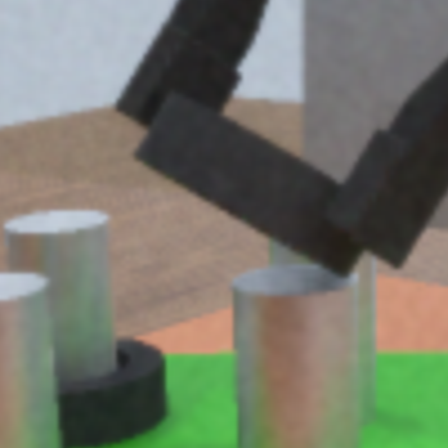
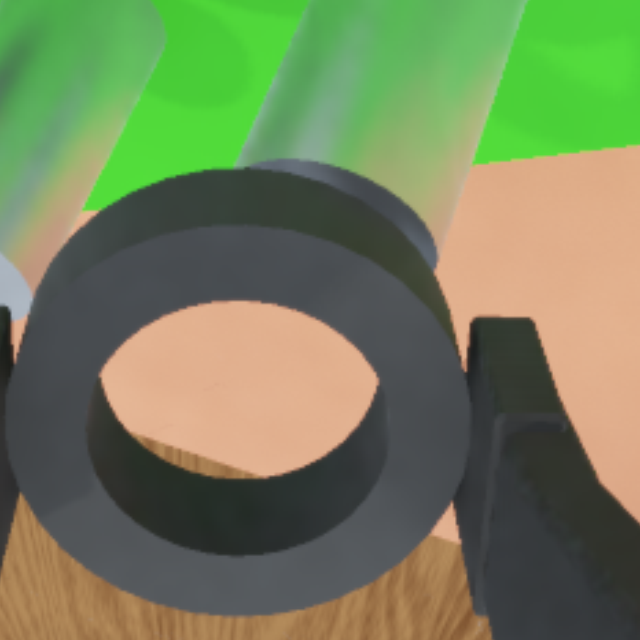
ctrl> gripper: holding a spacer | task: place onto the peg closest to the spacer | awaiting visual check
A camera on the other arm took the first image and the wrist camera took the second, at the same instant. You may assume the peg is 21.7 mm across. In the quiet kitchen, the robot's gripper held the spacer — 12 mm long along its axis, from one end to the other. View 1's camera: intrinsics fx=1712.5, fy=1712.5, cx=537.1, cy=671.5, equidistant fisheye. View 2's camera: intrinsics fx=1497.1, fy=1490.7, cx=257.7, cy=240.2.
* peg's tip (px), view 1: [294, 279]
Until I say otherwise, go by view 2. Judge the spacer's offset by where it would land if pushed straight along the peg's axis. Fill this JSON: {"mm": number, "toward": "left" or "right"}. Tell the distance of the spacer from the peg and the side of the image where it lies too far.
{"mm": 3.2, "toward": "left"}
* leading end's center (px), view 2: [239, 363]
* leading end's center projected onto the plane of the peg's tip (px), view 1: [241, 286]
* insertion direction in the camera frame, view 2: [0.33, -0.78, 0.53]
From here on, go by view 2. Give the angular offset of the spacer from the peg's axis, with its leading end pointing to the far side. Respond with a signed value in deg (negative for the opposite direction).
33
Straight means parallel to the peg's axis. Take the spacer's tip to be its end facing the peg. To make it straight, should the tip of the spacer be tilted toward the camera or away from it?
The tip should be tilted 33° toward the camera.
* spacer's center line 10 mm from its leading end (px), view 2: [238, 419]
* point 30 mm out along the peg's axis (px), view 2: [220, 506]
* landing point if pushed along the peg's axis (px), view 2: [279, 267]
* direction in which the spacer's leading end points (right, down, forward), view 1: [-0.51, 0.85, 0.12]
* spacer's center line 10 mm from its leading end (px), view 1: [270, 166]
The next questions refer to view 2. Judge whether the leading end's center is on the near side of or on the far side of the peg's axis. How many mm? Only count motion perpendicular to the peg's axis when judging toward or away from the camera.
far side, 9.1 mm
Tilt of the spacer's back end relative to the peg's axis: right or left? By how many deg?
right, 11 deg
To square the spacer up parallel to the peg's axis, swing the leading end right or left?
right
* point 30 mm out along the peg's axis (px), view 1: [291, 106]
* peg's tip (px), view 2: [328, 233]
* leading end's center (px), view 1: [239, 218]
